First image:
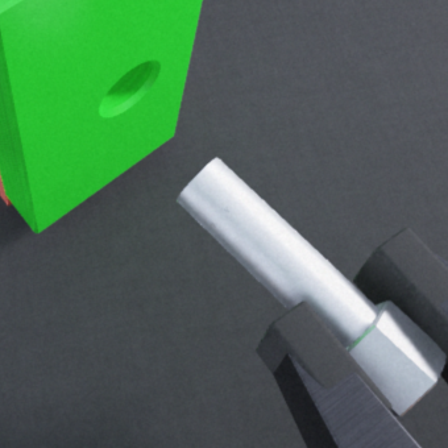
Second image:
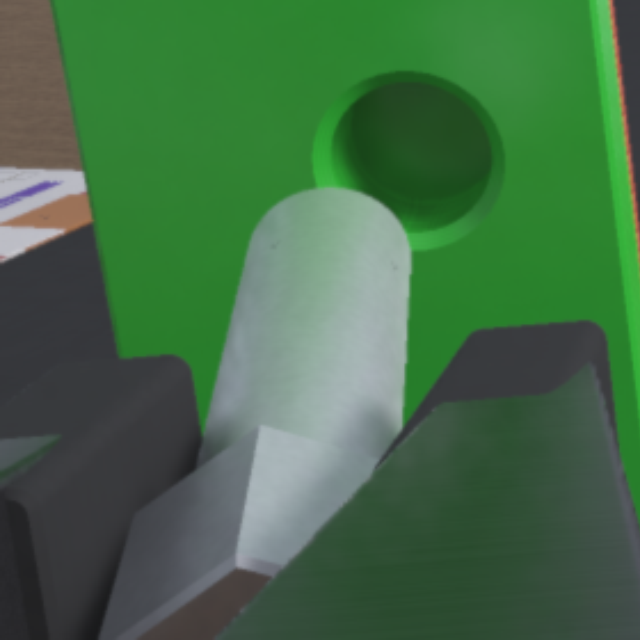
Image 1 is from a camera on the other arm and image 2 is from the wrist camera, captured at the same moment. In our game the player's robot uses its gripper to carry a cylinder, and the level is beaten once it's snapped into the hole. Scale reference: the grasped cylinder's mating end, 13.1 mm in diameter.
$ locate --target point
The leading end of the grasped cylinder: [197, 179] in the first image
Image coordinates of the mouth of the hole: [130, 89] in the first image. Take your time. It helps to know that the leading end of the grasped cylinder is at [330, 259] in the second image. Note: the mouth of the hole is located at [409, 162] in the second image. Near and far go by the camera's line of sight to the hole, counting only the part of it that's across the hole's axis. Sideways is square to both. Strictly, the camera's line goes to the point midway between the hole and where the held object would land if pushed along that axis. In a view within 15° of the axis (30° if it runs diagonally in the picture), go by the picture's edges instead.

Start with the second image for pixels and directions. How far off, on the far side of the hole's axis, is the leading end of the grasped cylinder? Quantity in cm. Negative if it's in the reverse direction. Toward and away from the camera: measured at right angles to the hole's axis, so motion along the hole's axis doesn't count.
0.20
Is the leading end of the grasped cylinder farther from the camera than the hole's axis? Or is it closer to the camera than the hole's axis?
farther
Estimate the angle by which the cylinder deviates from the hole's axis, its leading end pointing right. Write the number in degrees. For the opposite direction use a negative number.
-9
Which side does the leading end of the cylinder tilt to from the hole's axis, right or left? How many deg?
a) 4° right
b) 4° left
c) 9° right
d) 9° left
d
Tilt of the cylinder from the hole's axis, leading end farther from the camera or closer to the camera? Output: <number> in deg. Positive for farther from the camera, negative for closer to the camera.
-1
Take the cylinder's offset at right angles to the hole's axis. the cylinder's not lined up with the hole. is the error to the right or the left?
to the left
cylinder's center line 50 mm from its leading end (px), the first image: [376, 351]
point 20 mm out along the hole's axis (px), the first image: [186, 150]
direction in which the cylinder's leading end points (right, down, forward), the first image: [-0.70, -0.67, 0.25]
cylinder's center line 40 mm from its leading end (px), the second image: [293, 512]
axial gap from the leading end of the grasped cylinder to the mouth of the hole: 2.64 cm
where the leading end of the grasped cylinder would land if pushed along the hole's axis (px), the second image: [383, 170]
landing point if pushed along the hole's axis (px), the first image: [121, 96]
